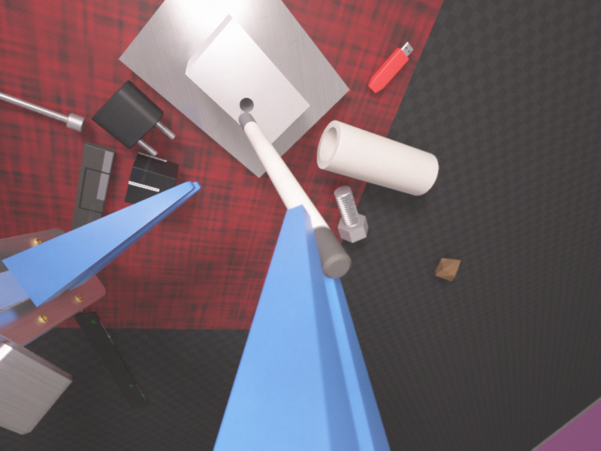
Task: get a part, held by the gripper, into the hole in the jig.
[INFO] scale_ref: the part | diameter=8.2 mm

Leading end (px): (241, 112)
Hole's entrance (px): (246, 105)
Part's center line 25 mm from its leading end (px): (249, 125)
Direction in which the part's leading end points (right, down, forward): [-0.31, -0.54, 0.78]
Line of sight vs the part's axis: 17°
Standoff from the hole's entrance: 4.9 mm
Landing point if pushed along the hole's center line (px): (240, 110)
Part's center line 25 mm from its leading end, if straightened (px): (245, 125)
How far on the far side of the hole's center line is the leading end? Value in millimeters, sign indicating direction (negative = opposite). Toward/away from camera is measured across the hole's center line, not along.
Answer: +1.7
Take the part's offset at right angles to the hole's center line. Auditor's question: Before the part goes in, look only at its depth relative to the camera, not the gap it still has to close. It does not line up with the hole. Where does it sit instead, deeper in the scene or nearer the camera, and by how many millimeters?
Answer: Deeper in the scene, 1.7 mm
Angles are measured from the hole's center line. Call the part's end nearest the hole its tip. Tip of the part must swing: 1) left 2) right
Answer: 2
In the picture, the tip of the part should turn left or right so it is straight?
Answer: right
